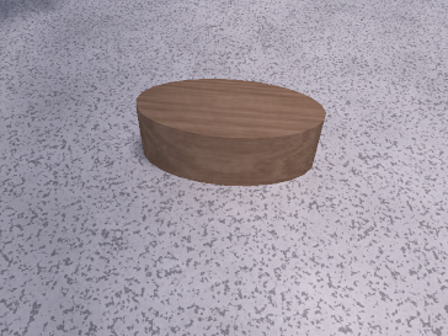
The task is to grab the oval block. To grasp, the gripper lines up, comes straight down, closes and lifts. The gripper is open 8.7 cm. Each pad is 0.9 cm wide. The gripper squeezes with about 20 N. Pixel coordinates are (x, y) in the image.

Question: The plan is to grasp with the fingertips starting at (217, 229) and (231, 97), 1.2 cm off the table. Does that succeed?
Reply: Yes.
